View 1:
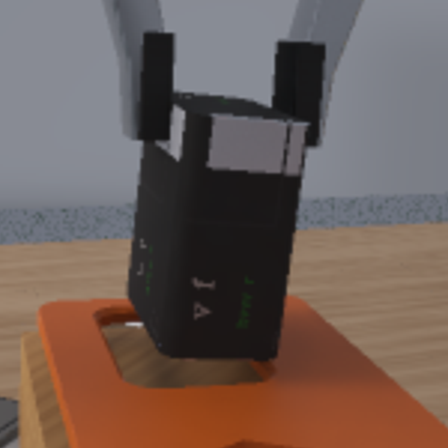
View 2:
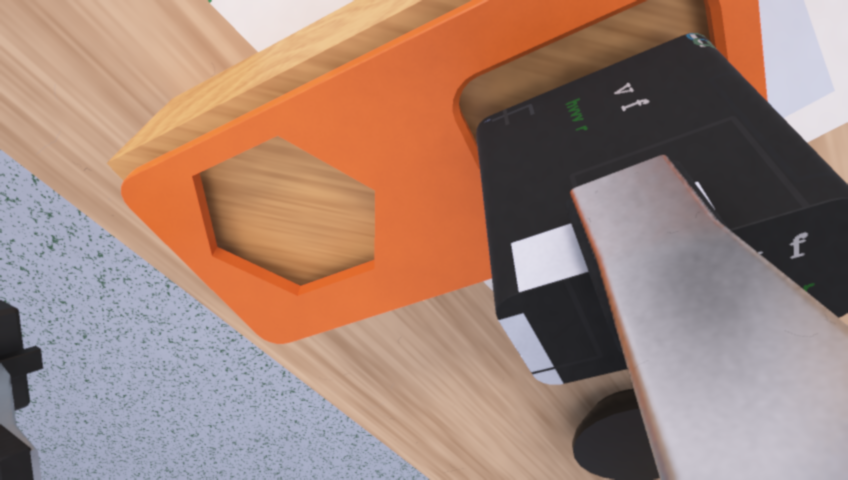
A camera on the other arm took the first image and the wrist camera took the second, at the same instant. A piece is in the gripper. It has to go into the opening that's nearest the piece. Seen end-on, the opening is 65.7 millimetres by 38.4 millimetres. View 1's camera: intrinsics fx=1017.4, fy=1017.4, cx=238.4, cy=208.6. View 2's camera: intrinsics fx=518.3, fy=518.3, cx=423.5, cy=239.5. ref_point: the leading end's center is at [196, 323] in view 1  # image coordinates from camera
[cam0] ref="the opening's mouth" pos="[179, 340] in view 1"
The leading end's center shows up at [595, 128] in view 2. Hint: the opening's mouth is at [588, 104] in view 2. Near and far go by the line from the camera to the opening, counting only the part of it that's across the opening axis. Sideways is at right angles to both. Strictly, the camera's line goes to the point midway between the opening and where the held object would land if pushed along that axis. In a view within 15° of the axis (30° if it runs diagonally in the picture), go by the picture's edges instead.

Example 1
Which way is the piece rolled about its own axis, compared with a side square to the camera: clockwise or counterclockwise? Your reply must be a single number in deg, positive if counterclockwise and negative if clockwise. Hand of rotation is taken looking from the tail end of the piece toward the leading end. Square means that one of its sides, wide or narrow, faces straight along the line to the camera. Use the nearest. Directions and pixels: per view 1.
16

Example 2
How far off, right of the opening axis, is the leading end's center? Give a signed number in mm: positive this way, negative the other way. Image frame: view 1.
5

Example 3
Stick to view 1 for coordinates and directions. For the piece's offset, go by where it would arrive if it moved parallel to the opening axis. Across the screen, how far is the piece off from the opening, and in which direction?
5 mm to the right

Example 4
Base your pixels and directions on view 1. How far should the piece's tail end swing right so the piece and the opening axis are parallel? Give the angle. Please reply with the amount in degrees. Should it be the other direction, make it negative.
-4

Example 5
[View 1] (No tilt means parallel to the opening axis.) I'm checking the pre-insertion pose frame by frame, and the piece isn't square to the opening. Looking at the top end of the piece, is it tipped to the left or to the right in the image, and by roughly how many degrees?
To the right, about 4°

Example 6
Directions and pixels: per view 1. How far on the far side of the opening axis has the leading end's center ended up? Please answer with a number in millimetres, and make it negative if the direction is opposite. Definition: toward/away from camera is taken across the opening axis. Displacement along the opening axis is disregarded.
1

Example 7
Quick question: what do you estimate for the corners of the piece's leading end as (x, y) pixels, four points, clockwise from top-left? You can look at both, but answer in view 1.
[123, 290], [224, 294], [282, 362], [162, 359]

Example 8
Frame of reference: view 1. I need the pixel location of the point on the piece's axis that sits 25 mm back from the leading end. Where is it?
[207, 237]

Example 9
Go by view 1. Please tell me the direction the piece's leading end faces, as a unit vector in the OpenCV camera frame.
[-0.13, 0.97, 0.19]

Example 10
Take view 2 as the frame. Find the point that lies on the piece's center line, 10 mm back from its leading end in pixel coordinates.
[604, 149]

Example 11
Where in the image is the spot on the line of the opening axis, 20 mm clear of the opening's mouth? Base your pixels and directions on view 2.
[606, 139]

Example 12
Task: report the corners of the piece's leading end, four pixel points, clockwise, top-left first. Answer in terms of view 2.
[469, 123], [707, 24], [720, 133], [510, 207]

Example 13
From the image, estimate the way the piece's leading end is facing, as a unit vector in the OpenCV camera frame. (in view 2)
[0.02, -0.68, 0.73]

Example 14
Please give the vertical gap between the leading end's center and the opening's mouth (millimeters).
5

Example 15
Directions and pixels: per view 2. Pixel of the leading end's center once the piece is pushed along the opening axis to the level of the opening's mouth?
[591, 120]

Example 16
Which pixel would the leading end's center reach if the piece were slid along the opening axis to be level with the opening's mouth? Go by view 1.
[195, 340]
